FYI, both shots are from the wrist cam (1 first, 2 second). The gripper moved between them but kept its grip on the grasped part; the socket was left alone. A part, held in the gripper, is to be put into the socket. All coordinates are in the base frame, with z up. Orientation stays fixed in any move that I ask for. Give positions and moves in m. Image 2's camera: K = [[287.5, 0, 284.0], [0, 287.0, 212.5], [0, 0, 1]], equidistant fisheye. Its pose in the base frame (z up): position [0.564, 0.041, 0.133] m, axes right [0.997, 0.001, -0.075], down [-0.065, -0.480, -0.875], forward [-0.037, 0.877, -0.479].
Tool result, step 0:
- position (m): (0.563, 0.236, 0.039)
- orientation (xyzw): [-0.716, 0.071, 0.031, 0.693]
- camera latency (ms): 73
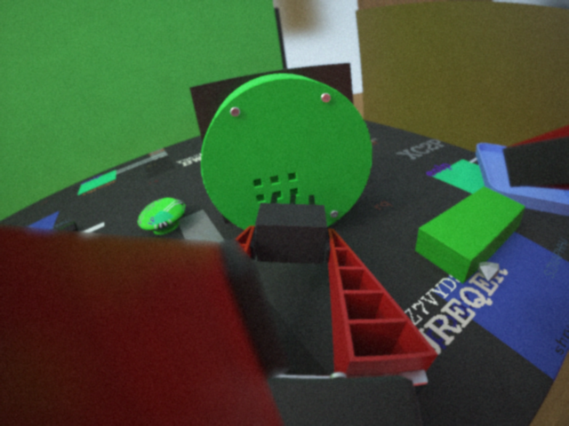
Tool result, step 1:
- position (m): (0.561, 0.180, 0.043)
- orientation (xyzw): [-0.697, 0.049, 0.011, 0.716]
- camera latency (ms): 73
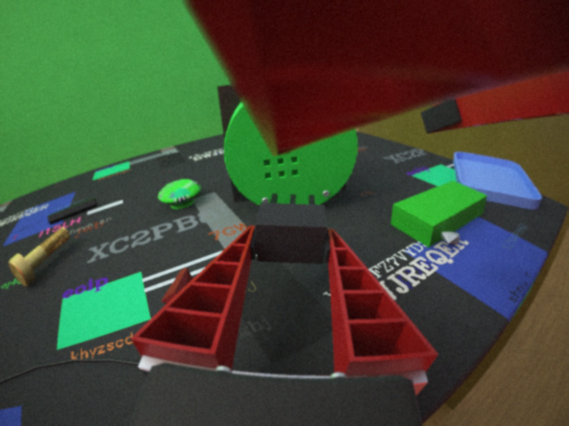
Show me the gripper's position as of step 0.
(0.563, 0.236, 0.039)
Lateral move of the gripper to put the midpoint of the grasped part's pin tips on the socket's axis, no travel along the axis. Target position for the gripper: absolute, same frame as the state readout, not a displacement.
(0.561, 0.180, 0.045)
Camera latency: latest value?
73 ms
